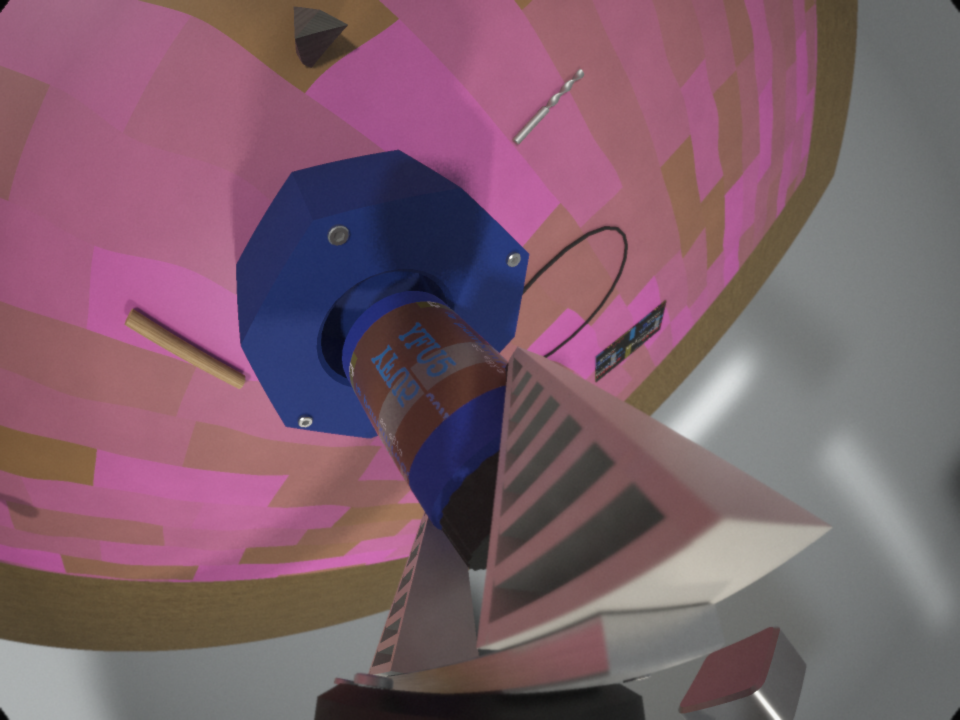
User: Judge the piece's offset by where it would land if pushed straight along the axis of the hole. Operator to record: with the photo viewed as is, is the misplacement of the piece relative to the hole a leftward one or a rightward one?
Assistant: Rightward
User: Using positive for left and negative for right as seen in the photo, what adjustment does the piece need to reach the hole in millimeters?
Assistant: +1 mm
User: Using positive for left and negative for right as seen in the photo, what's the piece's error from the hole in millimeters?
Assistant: -1 mm
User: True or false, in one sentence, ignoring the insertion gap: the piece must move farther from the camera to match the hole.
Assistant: False, it must not move farther from the camera.
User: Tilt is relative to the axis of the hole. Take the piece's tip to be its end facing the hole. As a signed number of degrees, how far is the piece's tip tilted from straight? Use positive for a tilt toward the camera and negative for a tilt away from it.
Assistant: -5°
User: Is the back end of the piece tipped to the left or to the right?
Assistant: right
